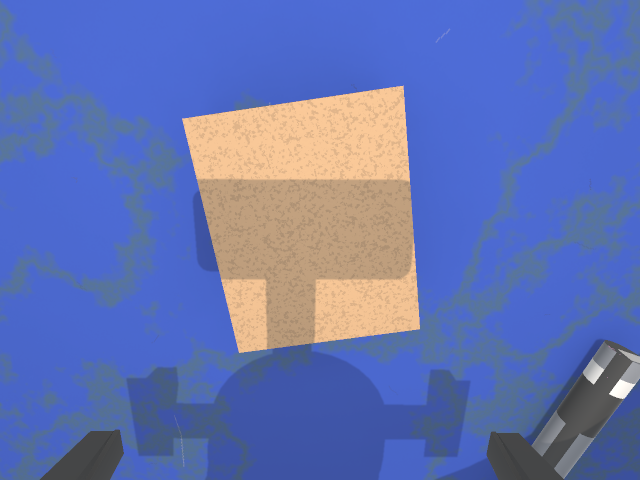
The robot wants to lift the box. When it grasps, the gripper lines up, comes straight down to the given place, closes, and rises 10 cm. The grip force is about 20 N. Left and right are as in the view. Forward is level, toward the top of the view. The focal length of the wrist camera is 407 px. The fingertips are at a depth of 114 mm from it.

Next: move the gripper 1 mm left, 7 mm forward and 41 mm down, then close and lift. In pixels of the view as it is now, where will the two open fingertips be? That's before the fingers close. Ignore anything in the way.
(167, 337) and (444, 340)

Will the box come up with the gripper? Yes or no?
No

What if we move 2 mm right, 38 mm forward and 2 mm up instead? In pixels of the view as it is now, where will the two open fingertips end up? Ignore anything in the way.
(101, 323) and (518, 328)

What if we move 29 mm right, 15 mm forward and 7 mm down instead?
(228, 378) and (585, 381)

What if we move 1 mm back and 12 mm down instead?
(140, 414) and (472, 416)
